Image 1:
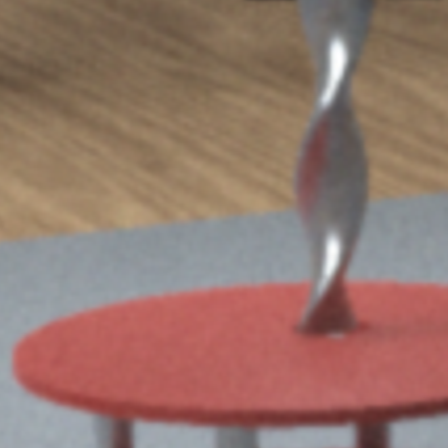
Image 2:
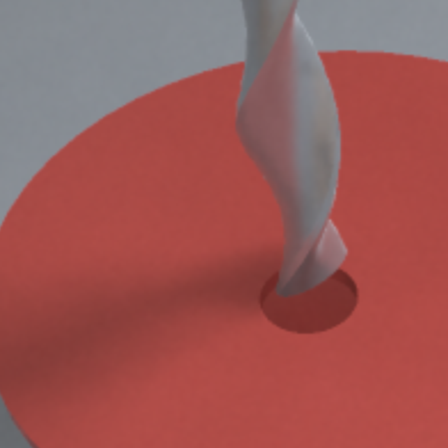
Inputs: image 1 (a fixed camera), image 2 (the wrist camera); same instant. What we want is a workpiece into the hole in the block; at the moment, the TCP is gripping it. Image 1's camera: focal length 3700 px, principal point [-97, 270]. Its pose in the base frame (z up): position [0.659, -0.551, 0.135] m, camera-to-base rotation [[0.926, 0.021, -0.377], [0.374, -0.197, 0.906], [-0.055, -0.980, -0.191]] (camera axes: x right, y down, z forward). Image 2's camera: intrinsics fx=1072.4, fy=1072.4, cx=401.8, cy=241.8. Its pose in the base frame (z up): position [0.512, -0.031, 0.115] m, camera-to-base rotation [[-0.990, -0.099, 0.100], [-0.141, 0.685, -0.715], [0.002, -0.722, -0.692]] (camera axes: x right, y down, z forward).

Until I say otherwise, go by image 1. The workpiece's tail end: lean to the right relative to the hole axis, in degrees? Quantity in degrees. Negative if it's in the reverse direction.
+3.4
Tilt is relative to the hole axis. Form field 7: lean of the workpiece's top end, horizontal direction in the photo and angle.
Right, 3.4°
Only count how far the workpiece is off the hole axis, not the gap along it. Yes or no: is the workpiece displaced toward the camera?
Yes
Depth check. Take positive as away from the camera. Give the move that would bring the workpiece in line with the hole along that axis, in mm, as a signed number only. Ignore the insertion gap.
+3.4
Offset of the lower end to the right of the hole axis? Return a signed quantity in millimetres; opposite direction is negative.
-0.6
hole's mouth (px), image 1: [331, 327]
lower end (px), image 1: [327, 330]
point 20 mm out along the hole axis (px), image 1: [326, 171]
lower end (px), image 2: [311, 269]
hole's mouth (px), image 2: [309, 296]
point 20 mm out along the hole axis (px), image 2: [296, 144]
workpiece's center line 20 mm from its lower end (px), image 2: [286, 117]
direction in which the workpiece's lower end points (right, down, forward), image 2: [0.06, 0.72, 0.69]
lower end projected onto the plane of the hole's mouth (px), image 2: [311, 272]
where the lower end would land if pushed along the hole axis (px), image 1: [327, 333]
